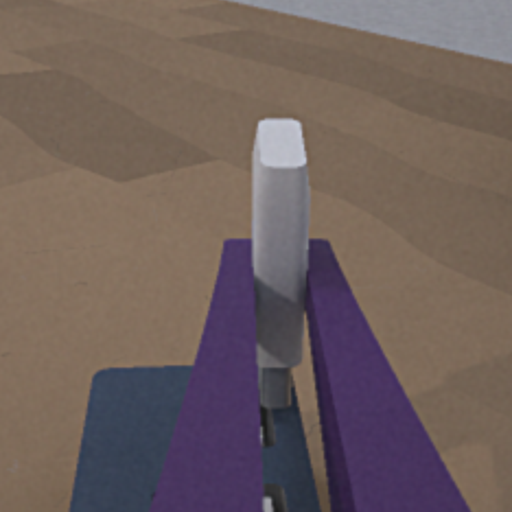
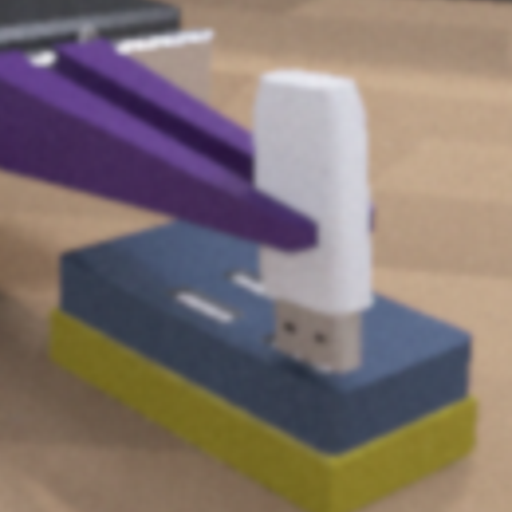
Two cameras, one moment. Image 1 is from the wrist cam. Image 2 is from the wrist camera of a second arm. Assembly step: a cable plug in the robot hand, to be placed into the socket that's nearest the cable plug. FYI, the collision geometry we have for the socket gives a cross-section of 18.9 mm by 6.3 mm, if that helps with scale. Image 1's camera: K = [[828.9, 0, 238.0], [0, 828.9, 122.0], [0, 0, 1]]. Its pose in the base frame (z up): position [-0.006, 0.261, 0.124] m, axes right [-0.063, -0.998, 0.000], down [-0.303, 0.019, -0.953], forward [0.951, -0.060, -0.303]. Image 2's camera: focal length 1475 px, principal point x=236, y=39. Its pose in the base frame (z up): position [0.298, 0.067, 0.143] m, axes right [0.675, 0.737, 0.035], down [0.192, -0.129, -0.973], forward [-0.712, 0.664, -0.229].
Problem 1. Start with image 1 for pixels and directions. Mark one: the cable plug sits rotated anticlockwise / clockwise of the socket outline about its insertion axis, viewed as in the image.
clockwise
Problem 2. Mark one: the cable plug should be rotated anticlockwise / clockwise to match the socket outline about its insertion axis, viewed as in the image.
anticlockwise
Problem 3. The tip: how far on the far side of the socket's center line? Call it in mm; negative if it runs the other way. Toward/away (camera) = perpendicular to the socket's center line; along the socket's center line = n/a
8.0
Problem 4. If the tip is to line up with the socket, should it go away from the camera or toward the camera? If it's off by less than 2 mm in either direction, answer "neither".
Toward
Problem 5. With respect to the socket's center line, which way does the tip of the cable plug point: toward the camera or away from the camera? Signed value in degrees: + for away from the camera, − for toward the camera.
7
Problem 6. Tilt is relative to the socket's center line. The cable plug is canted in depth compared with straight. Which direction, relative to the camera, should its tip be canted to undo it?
Toward the camera
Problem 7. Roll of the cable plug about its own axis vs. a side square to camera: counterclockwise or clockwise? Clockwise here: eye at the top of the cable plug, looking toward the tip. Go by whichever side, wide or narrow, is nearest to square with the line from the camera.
Counterclockwise
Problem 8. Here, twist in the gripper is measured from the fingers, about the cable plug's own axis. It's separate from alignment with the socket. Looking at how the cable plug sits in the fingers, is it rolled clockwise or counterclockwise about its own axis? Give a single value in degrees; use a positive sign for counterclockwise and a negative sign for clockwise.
0
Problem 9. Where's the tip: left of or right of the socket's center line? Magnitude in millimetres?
3.5 mm right
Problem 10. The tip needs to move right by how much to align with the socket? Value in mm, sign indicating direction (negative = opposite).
-3.5
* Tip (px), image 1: x=273, y=374
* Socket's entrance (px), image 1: x=255, y=413
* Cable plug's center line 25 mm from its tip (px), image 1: x=277, y=266
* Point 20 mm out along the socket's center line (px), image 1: x=255, y=318
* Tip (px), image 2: x=317, y=356
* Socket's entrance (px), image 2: x=303, y=351
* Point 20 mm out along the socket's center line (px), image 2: x=309, y=249
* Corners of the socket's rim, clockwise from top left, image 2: x=256, y=338, x=280, y=329, x=353, y=364, x=328, y=374
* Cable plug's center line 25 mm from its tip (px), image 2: x=312, y=220
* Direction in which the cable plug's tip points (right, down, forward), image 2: [0.05, 0.99, 0.14]
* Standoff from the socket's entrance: 3.0 mm
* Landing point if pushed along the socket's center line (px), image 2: x=317, y=372
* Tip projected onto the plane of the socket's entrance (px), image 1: x=273, y=387
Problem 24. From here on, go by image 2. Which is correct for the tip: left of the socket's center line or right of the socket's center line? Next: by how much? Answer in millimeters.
2.6 mm right
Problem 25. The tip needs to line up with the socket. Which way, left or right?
Left
